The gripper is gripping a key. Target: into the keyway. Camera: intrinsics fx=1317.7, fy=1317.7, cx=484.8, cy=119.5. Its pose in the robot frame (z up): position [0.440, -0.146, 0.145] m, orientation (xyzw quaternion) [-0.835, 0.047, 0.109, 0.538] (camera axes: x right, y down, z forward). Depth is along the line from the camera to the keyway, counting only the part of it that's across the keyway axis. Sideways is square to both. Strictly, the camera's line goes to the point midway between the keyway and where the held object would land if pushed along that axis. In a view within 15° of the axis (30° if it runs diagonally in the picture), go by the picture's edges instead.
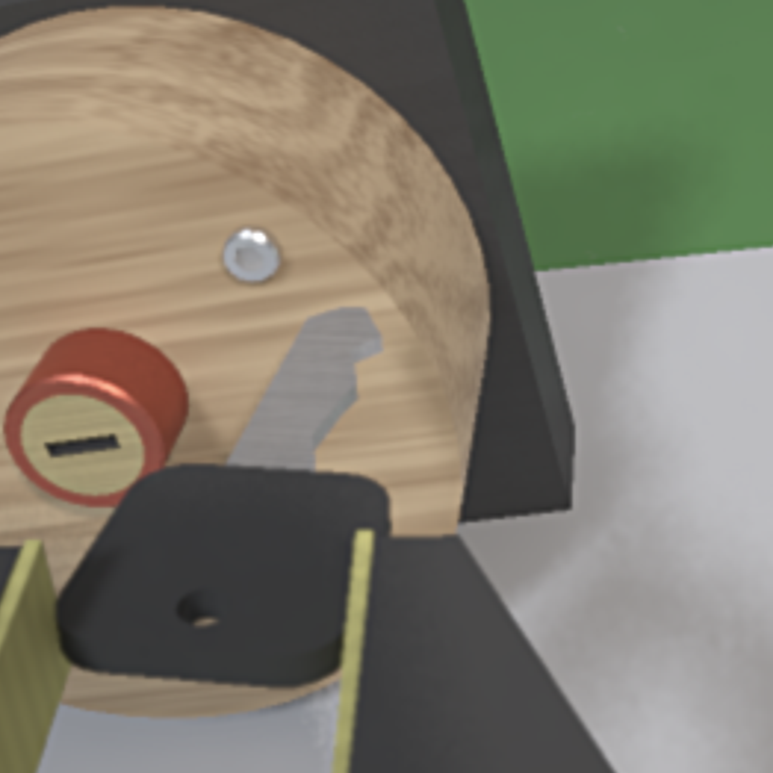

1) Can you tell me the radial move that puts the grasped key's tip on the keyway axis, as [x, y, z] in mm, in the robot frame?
[-37.9, 2.3, -13.0]
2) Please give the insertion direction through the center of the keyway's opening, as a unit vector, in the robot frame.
[0.06, 1.00, 0.00]
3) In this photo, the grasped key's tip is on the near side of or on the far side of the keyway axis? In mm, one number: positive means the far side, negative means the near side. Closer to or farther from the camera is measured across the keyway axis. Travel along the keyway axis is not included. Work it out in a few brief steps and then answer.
Tip at (354, 314), keyway at (82, 445)
Gap along the axis ≈ 1.2 mm
Pushed straight in, it lands at (356, 308)
Its miss has a component of 234.6 px to the near side
Scale that way ≈ 6.93 px/mm
Offset = 234.6 / 6.93 = 33.9 mm
Answer: -33.9
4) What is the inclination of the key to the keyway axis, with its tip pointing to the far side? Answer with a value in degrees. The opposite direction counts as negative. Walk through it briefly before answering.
If it were straight, the key would be seen about 36° from end-on
It's seen about 30° from end-on
Its rear end leans 36 - 30 = 6° to the near side, so its tip points to the far side
Answer: +6
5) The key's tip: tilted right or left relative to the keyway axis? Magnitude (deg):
right, 5°
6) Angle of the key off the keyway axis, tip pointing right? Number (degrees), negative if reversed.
+5
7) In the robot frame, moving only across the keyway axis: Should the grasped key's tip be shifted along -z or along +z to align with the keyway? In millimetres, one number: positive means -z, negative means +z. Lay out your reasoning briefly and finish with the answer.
Move right ≈ -21.5 mm, along [0.78, -0.05, -0.62]
Move to the far side ≈ 33.8 mm, along [-0.62, 0.04, -0.78]
z: -21.5 × -0.62 + 33.8 × -0.78 = -13.0 mm
Answer: +13.0
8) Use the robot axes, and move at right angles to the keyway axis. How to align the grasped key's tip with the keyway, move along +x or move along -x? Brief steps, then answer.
Move right ≈ -21.5 mm, along [0.78, -0.05, -0.62]
Move to the far side ≈ 33.8 mm, along [-0.62, 0.04, -0.78]
x: -21.5 × 0.78 + 33.8 × -0.62 = -37.7 mm
Answer: -x
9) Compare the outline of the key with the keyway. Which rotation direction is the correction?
Counterclockwise
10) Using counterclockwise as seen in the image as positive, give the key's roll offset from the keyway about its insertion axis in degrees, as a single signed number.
-12
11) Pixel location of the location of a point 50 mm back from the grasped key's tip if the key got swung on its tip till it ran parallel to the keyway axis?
(229, 692)
